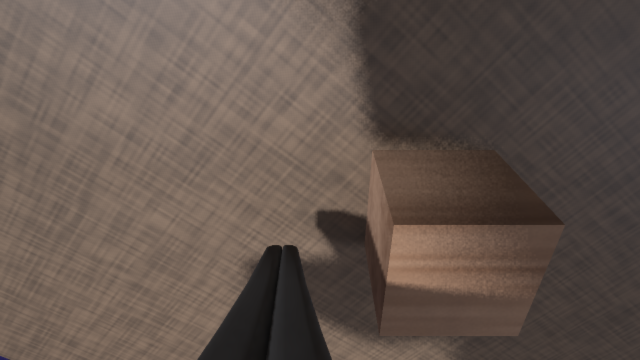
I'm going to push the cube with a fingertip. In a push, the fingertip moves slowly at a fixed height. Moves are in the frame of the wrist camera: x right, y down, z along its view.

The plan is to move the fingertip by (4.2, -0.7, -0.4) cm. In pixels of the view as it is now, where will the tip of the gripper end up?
(459, 226)

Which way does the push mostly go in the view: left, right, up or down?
right

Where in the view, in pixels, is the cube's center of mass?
(440, 237)

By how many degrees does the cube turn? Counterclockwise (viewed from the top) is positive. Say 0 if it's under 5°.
-26
